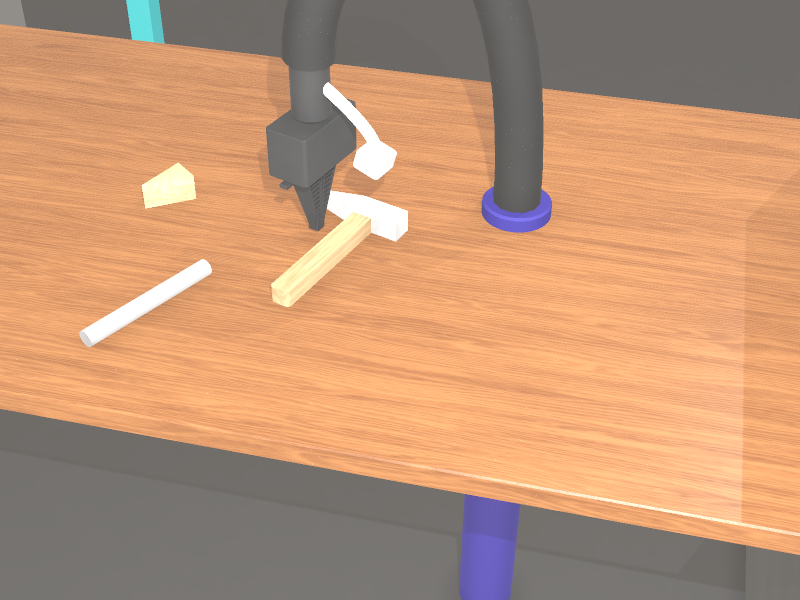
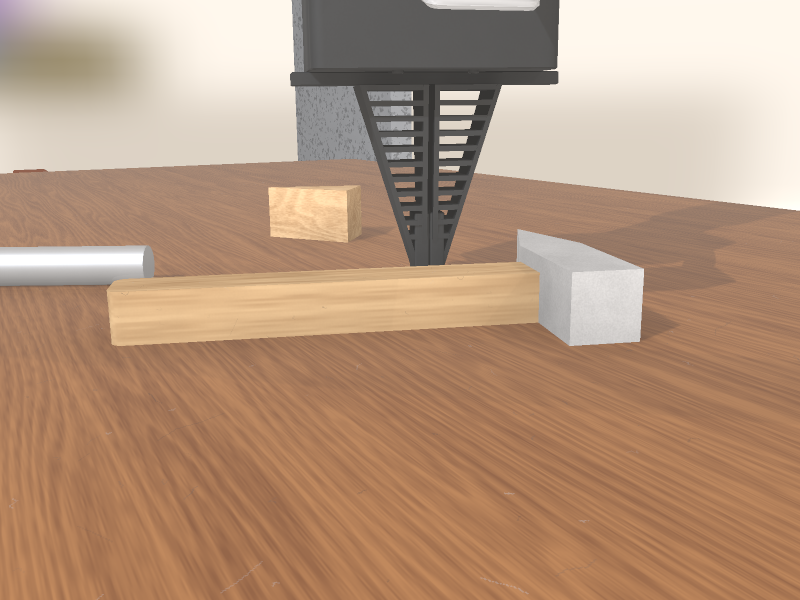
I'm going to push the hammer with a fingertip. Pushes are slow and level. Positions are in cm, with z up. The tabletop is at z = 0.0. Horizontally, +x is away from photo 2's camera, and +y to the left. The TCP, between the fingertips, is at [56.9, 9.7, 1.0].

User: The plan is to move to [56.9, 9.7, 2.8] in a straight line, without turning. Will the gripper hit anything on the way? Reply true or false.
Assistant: false
